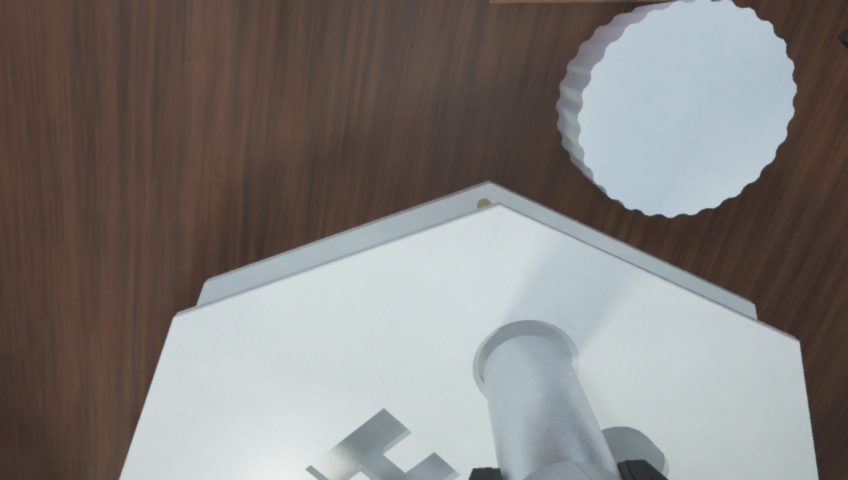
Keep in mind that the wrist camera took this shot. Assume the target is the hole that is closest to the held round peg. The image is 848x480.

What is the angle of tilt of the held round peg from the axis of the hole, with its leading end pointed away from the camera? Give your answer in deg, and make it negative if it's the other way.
0
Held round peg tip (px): (527, 373)
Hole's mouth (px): (525, 367)
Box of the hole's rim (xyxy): [478, 325, 573, 405]
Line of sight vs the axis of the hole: 35 deg
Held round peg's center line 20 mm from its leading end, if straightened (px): (540, 416)
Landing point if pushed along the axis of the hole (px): (524, 364)
